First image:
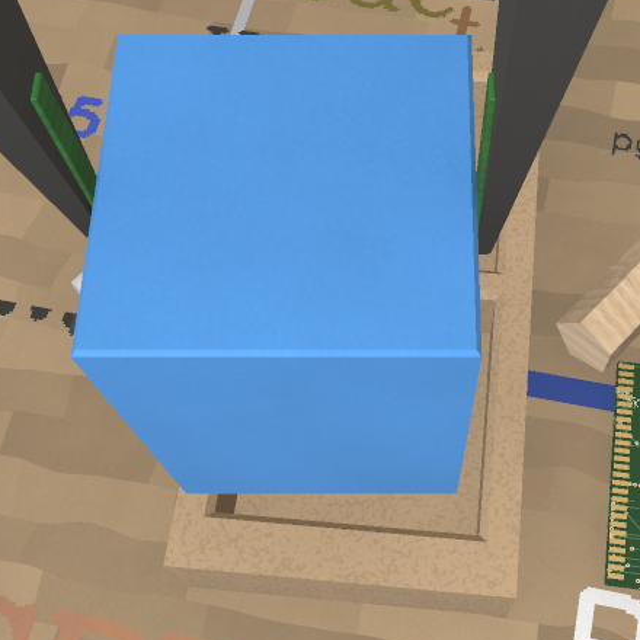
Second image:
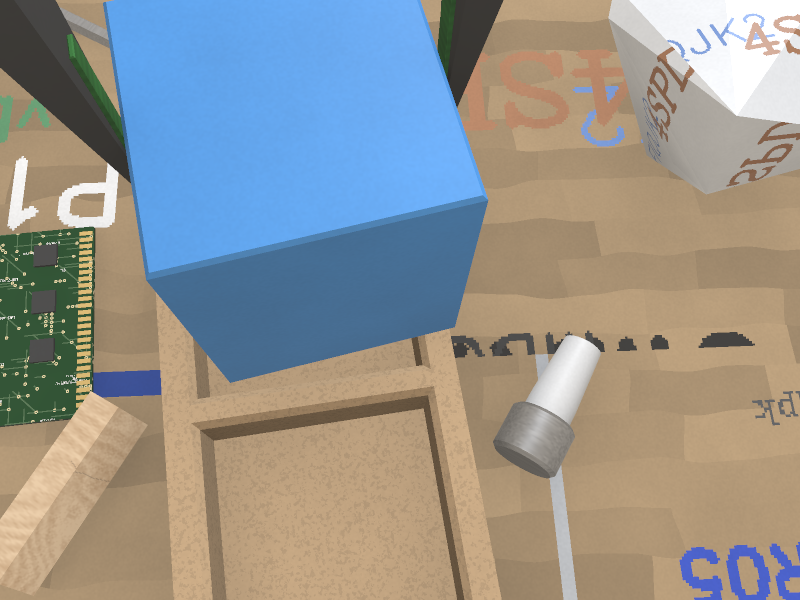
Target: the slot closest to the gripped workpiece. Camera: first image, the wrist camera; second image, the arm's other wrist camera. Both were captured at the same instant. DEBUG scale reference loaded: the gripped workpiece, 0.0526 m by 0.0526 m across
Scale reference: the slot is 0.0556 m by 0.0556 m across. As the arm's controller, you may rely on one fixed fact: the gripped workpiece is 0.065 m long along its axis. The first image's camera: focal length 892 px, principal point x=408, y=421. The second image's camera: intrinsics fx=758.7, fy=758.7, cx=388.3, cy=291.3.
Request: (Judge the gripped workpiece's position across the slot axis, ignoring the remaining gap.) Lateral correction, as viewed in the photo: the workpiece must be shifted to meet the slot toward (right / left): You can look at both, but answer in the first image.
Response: Right
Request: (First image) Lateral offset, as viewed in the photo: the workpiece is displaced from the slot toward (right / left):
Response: Left
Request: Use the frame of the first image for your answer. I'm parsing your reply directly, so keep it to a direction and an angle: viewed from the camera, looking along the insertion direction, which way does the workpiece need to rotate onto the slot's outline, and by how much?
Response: clockwise 5°
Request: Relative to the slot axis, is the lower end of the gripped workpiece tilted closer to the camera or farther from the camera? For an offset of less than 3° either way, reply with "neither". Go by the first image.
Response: neither
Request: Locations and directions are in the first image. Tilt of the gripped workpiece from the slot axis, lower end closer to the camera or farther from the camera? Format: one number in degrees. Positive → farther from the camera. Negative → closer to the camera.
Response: +1
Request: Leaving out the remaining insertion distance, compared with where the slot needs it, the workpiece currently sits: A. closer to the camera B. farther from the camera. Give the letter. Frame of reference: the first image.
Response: B
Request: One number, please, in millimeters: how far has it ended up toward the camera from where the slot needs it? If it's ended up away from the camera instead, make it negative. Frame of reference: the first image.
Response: -2.1 mm
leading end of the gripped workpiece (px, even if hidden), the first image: x=326, y=371
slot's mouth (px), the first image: x=360, y=398
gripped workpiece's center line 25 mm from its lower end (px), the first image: x=314, y=314
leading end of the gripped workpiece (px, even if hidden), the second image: x=319, y=253
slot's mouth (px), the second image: x=297, y=275
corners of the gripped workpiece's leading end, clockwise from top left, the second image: x=196, y=185, x=395, y=141, x=450, y=326, x=233, y=379
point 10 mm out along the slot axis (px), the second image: x=293, y=260
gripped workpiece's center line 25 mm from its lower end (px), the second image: x=308, y=205
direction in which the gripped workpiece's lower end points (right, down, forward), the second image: [0.00, 0.35, 0.94]
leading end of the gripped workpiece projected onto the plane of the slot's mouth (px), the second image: x=322, y=272
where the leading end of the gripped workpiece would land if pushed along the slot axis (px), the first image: x=332, y=395
